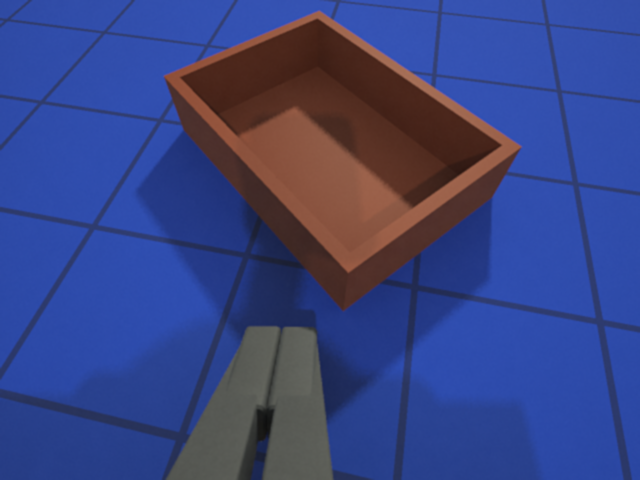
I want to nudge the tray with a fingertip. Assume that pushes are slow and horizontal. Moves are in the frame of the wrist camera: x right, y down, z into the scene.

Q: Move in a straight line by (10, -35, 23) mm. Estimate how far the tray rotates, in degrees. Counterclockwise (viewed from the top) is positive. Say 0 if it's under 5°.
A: 16

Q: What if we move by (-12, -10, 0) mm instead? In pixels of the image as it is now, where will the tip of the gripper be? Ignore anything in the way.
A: (236, 302)
